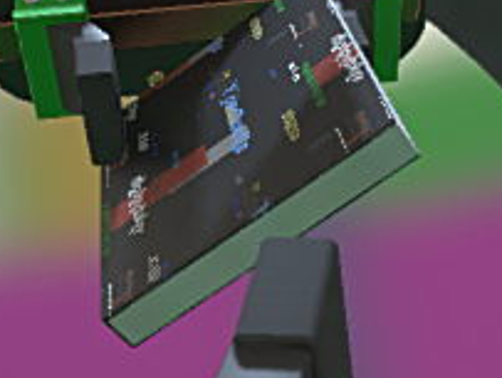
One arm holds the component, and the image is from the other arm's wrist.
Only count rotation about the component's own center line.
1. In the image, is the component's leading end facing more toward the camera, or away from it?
toward
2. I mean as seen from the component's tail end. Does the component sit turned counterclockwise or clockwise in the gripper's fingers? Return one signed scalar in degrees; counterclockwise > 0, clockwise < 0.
-31.6
